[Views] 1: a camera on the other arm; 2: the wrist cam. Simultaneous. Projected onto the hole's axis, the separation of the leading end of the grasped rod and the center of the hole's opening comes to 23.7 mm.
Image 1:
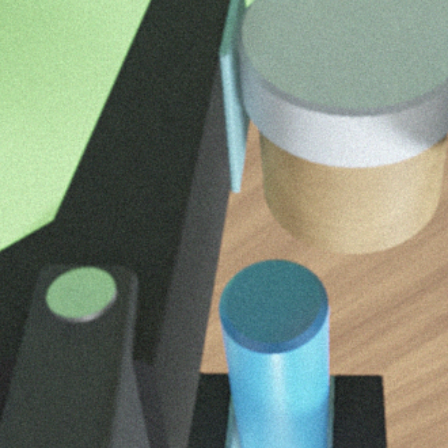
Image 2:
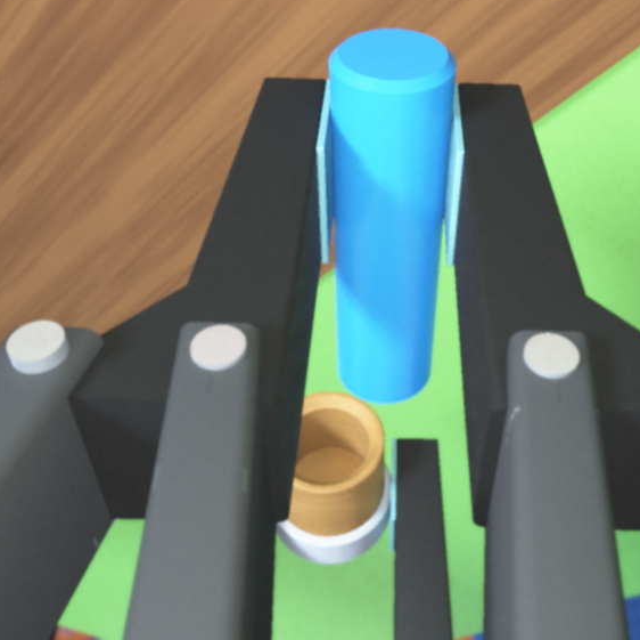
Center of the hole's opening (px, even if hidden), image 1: (352, 184)
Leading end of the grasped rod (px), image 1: (273, 300)
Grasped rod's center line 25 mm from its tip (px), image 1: (279, 380)
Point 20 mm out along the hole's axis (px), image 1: (351, 275)
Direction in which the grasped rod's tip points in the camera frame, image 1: [0.04, -0.65, -0.76]
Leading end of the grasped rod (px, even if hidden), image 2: (384, 370)
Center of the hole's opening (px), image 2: (326, 438)
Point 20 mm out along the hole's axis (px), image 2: (321, 373)
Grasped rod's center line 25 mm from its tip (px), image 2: (387, 260)
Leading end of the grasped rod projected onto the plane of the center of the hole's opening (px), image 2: (384, 448)
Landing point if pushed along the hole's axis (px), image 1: (264, 194)
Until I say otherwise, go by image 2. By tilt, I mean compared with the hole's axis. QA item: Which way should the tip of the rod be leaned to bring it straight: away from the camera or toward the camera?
The tip should be leaned 3° away from the camera.
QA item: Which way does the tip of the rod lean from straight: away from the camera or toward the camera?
The tip leans 3° toward the camera.
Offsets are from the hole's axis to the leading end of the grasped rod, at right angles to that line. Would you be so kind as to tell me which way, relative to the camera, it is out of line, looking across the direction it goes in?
Toward the camera
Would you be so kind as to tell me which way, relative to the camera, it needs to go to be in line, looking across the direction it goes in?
Away from the camera
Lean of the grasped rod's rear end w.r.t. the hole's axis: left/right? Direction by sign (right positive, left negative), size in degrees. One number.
+1
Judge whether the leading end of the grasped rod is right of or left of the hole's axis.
Right
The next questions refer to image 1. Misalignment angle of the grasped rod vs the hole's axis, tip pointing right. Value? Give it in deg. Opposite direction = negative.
0
